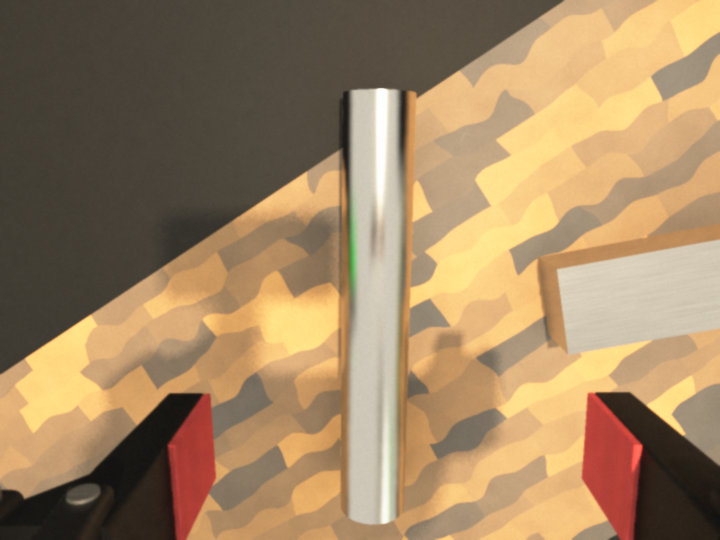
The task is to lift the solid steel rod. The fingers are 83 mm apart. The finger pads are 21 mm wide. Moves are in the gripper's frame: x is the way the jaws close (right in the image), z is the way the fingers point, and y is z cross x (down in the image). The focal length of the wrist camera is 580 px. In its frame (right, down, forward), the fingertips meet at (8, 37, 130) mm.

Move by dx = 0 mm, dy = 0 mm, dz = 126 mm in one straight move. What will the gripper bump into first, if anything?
Nothing

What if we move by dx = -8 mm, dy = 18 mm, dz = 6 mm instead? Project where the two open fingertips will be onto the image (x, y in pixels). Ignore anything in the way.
(193, 494) and (537, 495)

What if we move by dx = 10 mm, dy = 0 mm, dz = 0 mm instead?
(258, 436) and (629, 435)

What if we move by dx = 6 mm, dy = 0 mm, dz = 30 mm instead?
(266, 383) and (568, 382)

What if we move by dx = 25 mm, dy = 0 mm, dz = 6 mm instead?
(327, 423) and (684, 423)

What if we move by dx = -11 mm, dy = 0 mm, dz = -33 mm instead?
(96, 530) and (588, 532)

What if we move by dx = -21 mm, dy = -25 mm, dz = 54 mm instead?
(190, 276) and (458, 274)
